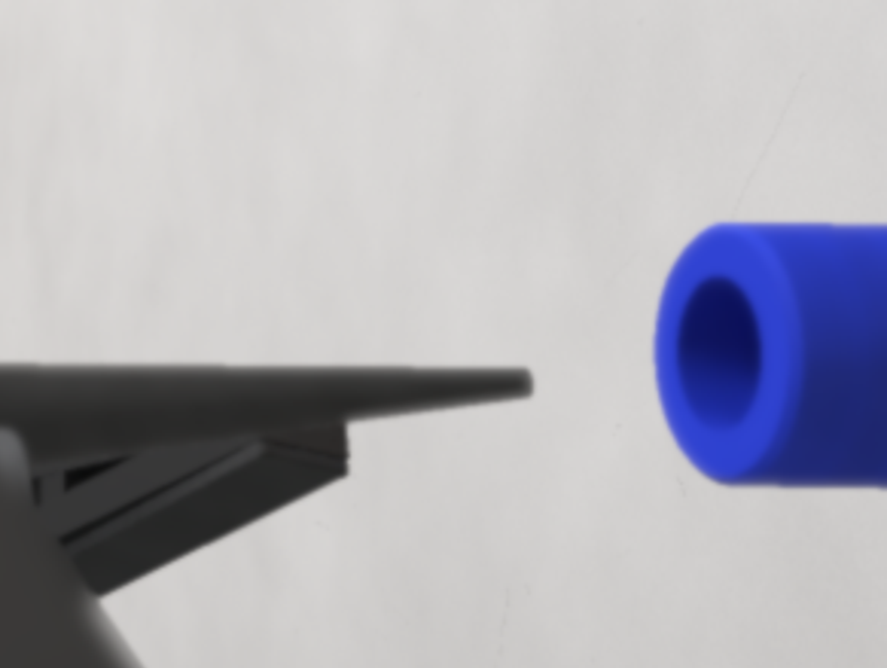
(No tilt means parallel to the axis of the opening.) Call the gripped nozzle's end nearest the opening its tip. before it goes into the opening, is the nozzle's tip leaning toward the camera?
yes
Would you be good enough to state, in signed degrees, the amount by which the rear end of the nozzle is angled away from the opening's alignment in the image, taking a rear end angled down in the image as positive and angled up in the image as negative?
+5°
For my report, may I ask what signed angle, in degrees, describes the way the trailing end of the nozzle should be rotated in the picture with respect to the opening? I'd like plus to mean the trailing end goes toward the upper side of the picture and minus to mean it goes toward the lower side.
+5°
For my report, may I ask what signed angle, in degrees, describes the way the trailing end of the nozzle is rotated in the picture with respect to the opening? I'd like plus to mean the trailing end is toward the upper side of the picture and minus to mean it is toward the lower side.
-5°
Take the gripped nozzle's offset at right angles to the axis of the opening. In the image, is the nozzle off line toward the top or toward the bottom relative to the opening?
Toward the bottom
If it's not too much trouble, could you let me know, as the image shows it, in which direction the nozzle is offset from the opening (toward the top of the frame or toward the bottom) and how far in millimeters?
Toward the bottom of the frame, 1.5 mm
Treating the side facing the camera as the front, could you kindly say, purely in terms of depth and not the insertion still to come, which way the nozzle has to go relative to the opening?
Toward the back
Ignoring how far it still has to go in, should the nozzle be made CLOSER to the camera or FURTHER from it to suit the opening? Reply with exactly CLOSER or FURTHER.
FURTHER
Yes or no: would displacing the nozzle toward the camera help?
No
